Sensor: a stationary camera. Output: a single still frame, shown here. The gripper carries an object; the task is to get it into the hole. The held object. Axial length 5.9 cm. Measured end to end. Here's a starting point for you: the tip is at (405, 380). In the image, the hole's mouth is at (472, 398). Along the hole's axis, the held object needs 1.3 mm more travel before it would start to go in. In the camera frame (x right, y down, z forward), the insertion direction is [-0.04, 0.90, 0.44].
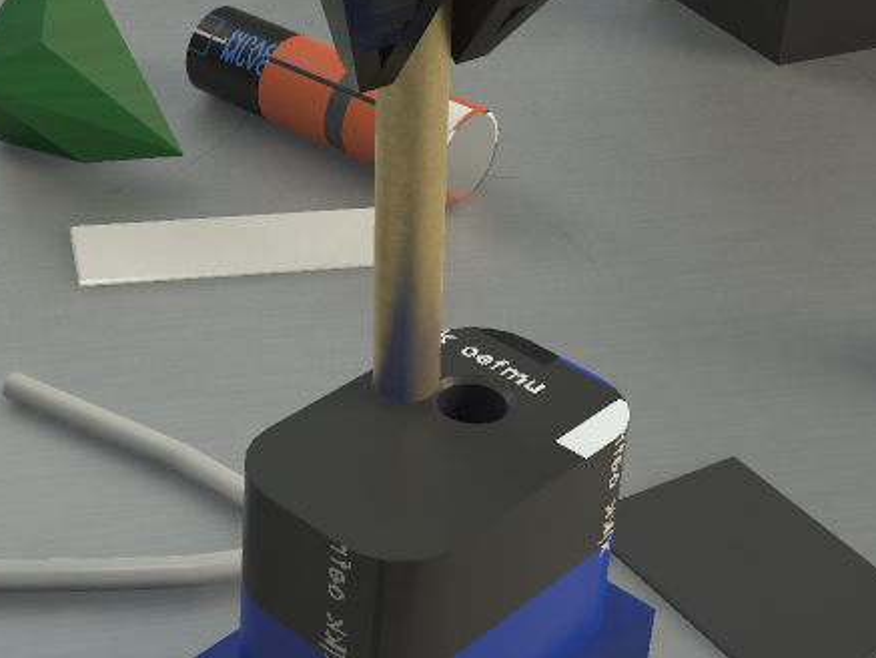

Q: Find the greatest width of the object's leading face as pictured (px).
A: 66

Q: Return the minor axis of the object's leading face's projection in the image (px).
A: 43

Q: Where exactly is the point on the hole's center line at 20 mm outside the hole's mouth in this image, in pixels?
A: (487, 241)

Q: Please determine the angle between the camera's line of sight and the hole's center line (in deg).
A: 55

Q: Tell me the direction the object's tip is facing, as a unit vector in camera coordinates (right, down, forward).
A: [0.01, 0.85, 0.53]

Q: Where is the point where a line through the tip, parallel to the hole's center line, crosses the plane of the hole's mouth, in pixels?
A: (405, 390)

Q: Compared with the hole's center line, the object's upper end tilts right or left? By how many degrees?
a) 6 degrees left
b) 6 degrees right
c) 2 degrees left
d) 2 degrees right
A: c

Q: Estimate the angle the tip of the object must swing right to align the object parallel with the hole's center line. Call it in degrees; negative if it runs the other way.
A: -2

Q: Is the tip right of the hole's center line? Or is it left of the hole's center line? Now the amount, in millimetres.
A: 7 mm left

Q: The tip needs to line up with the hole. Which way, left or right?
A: Right

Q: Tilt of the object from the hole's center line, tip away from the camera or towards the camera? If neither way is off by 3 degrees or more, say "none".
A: Away

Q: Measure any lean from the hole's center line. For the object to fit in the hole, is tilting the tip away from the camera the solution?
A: No
